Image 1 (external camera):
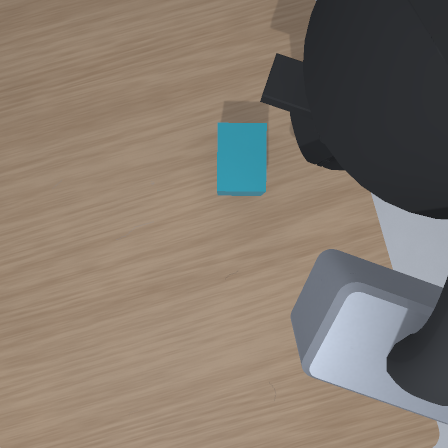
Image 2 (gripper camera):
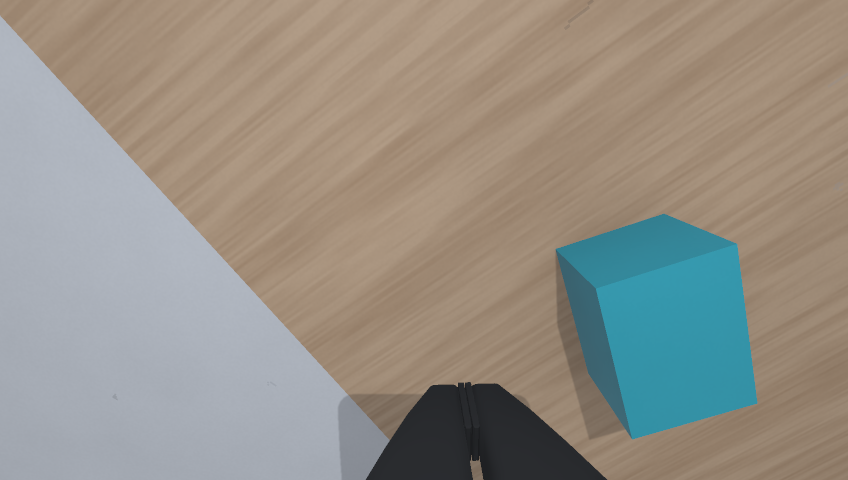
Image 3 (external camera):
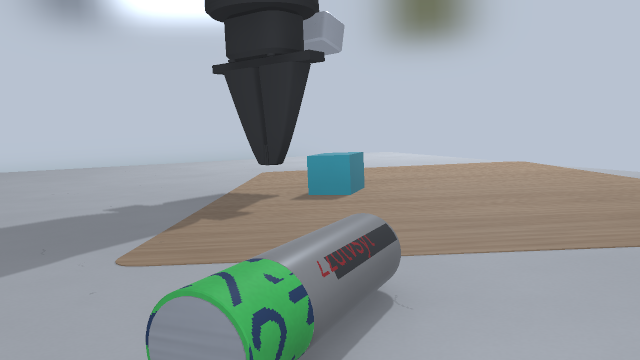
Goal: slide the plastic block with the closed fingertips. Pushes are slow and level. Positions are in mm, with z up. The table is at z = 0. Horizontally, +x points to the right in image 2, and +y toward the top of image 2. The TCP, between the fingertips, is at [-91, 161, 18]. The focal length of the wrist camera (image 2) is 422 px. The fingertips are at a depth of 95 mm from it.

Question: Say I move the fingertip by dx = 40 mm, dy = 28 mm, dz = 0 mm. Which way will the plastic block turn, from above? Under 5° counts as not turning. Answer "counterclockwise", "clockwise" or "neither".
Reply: clockwise
